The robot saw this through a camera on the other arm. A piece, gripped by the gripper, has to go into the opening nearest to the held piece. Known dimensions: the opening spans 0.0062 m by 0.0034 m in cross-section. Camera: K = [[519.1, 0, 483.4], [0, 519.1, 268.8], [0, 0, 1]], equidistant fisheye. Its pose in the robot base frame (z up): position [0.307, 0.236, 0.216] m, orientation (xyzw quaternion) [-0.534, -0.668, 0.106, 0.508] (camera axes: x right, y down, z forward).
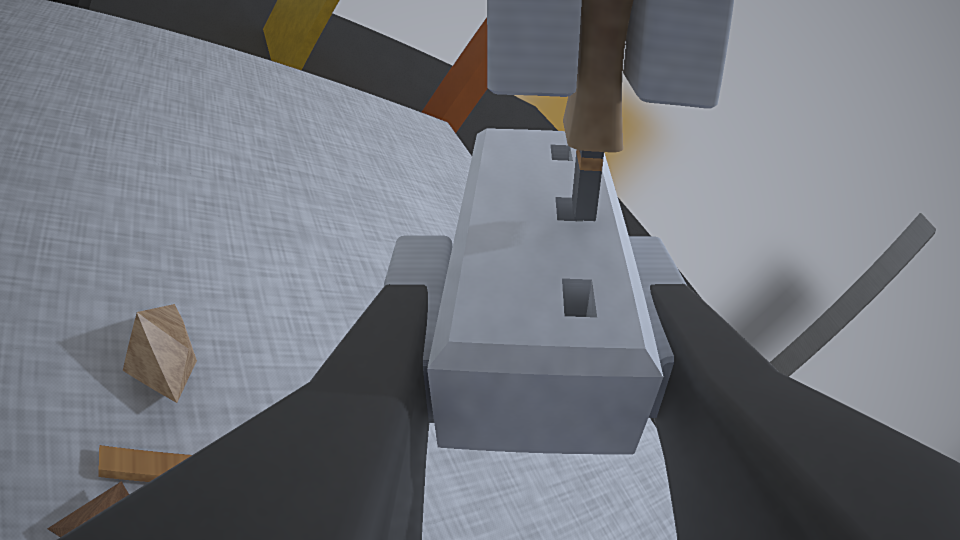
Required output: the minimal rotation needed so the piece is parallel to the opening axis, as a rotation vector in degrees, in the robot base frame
[1, 2, 1]
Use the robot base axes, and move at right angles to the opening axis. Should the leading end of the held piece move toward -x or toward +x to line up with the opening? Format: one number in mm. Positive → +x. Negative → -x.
-3.4
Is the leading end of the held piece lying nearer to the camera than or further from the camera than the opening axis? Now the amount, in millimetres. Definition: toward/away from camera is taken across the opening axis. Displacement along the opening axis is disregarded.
nearer, 2.9 mm
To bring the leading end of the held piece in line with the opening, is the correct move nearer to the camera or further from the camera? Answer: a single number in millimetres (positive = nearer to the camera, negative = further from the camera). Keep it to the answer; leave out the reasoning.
-2.9
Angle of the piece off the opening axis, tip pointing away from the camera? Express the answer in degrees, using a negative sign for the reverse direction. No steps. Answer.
-2
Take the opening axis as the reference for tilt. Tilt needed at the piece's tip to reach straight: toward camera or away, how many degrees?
Away, 2°
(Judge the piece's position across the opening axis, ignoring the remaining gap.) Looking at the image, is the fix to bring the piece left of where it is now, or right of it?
The fix is to bring it left.
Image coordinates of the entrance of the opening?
(568,208)
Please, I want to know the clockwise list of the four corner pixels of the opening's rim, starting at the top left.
(555,196), (579,198), (583,221), (557,220)
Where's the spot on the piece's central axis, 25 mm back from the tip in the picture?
(601,14)
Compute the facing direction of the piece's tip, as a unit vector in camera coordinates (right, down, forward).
[0.00, 0.81, 0.58]
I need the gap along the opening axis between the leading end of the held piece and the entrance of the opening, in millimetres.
1.7 mm
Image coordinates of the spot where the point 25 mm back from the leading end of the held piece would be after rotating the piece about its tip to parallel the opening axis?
(601,15)
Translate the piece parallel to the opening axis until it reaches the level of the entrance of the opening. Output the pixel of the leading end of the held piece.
(582,221)
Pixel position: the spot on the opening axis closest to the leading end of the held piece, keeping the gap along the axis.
(569,198)
